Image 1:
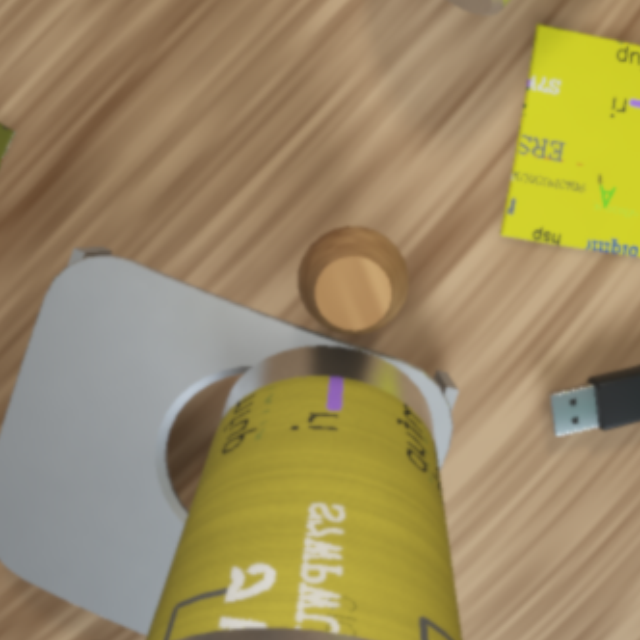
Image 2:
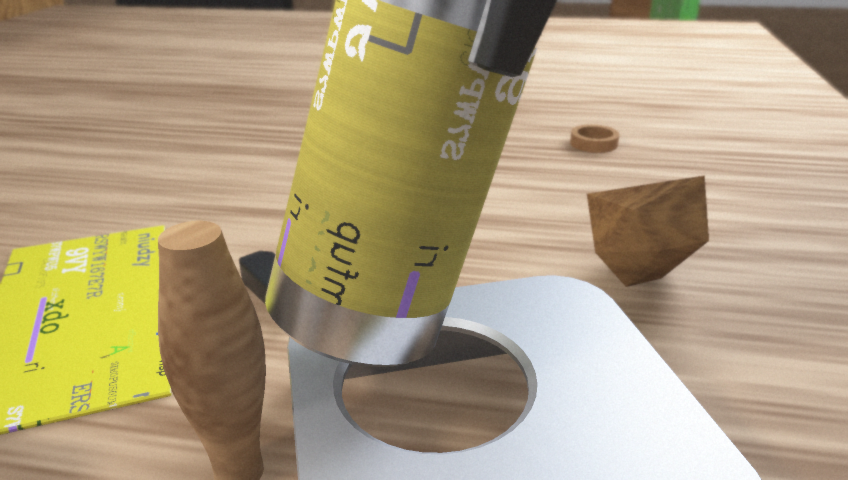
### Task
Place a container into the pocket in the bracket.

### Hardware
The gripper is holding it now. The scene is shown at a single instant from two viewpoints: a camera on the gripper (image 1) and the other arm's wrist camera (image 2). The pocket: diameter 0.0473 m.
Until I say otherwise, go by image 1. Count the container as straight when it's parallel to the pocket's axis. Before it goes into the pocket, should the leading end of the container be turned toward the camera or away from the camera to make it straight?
away
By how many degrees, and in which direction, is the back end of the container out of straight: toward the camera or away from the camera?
19°, away from the camera
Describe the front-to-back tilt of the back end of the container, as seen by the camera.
Leaning away from the camera
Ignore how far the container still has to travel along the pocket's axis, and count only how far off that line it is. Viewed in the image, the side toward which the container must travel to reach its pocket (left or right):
Left
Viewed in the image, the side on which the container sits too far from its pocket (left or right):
Right
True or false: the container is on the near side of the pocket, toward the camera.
True
